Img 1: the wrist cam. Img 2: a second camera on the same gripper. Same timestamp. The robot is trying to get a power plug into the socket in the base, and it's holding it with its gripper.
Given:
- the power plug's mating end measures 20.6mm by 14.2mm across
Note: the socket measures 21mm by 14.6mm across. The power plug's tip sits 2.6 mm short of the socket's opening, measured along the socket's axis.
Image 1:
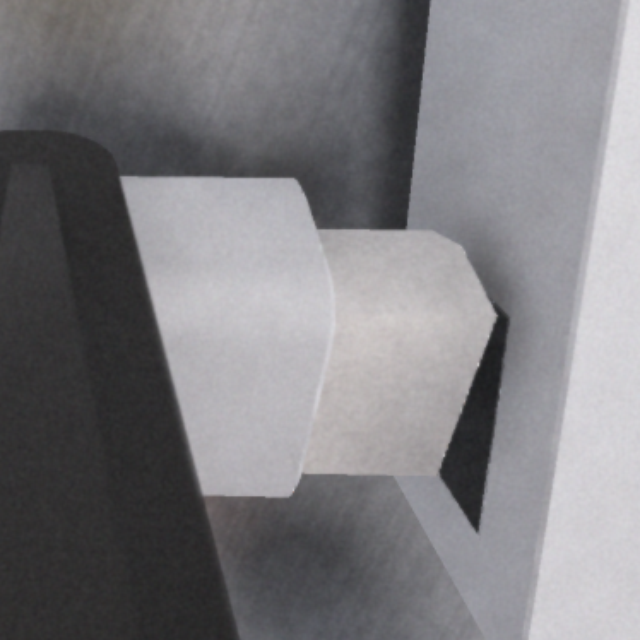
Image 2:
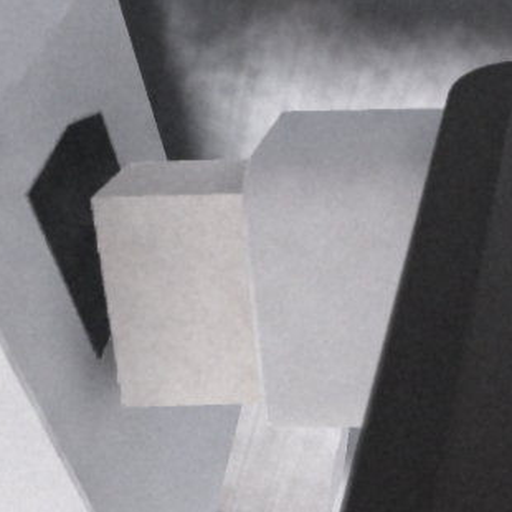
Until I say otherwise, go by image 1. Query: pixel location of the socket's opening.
(459, 388)
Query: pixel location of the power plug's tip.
(441, 340)
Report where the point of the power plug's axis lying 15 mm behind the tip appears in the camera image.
(276, 338)
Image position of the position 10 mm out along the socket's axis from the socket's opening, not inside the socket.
(352, 387)
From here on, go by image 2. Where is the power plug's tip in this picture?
(135, 268)
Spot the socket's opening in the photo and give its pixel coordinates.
(95, 223)
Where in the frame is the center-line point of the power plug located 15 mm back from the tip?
(293, 264)
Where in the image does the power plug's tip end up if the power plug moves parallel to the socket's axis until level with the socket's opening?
(107, 269)
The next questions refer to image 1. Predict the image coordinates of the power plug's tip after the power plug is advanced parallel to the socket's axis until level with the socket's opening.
(470, 341)
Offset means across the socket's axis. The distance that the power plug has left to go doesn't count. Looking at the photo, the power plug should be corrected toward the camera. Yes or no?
No
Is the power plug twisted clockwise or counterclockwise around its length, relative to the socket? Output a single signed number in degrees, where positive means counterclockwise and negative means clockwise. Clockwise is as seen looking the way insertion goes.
-21
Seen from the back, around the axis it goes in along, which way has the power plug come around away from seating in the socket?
Clockwise
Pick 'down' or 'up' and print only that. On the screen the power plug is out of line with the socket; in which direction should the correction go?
down
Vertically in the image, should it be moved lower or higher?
Lower
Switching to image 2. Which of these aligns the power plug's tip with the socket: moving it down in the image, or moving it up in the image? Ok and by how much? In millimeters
4.3 mm up
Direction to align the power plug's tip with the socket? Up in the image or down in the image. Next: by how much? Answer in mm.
4.3 mm up
